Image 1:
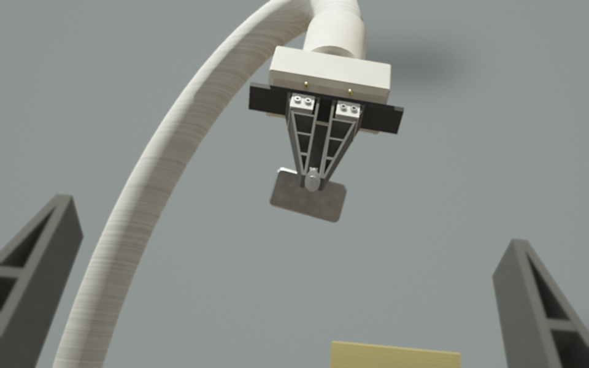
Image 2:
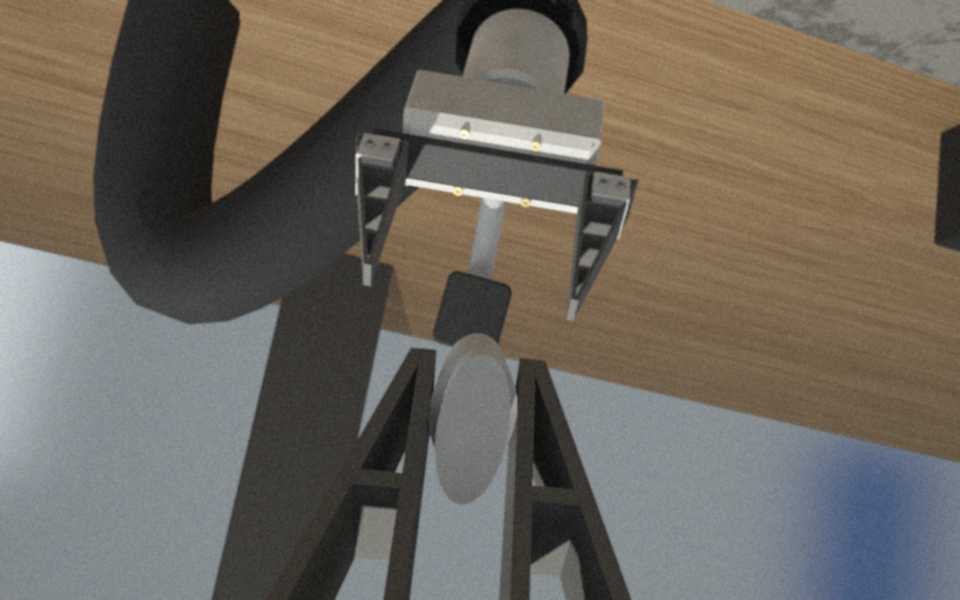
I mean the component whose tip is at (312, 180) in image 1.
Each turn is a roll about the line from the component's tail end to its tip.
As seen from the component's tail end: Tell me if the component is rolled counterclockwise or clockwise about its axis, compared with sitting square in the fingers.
Clockwise
